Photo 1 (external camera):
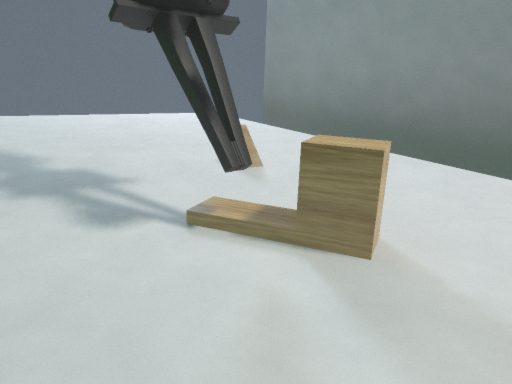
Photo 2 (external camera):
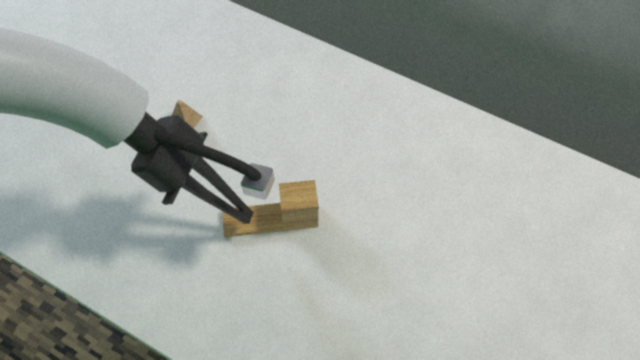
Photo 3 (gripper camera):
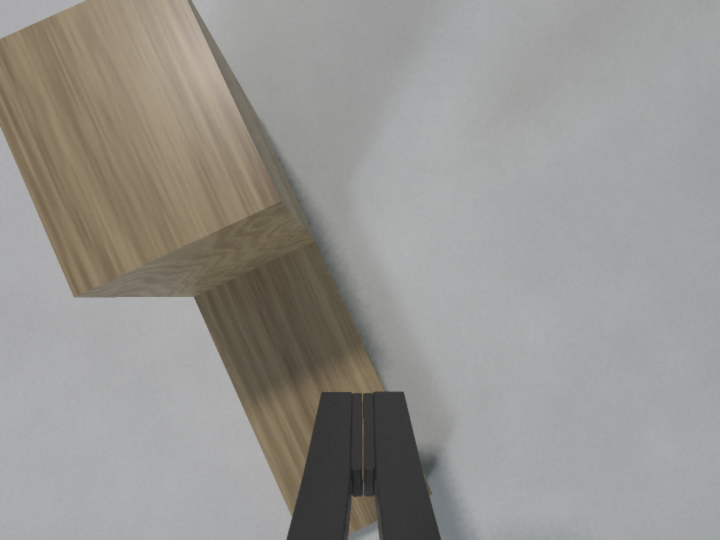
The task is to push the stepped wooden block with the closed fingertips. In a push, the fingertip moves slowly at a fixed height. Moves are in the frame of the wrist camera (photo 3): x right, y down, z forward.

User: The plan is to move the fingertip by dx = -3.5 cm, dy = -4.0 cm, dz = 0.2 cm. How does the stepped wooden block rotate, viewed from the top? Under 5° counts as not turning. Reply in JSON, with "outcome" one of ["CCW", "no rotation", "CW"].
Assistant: {"outcome": "no rotation"}

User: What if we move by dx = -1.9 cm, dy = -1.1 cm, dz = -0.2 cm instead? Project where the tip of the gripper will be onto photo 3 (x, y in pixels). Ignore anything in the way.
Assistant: (278, 357)

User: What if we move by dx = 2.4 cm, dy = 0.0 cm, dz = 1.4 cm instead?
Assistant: (455, 390)
